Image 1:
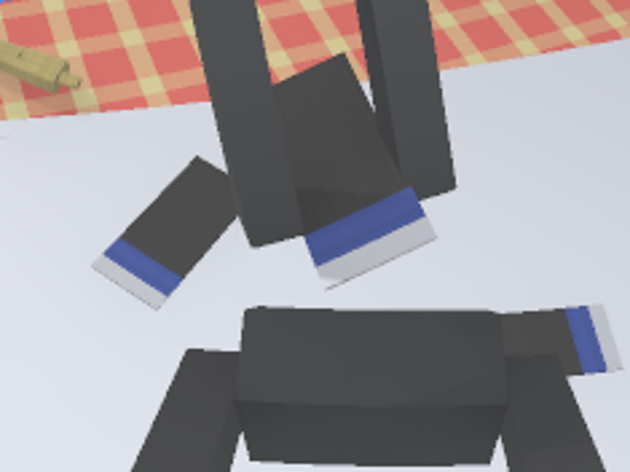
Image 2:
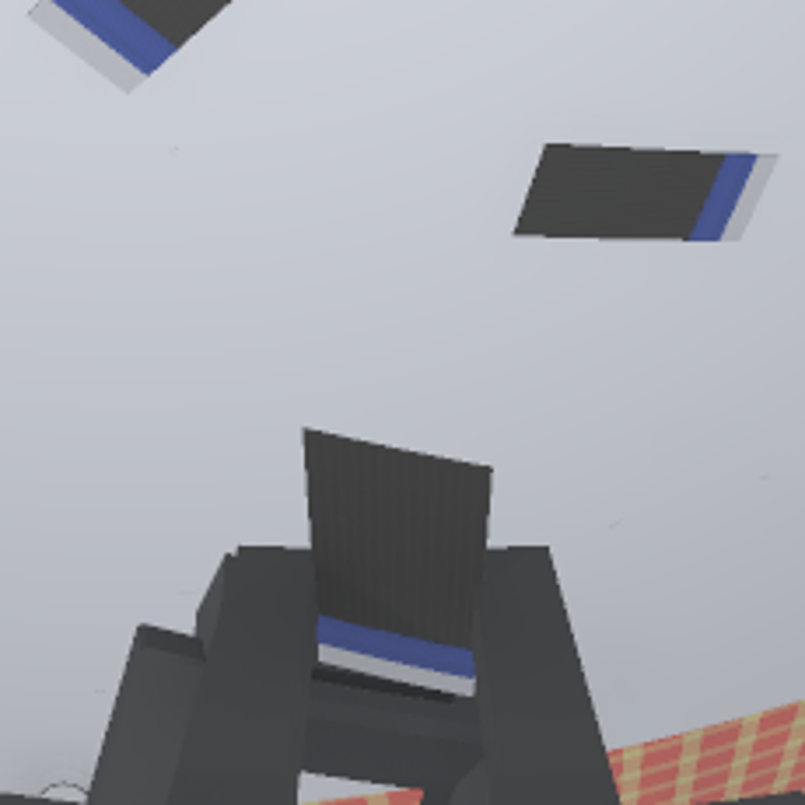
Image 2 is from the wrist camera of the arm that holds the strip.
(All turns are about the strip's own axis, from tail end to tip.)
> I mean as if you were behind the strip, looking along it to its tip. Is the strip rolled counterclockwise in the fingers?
no
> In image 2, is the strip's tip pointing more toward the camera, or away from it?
away
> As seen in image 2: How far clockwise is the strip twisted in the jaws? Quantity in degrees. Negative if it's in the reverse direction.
16
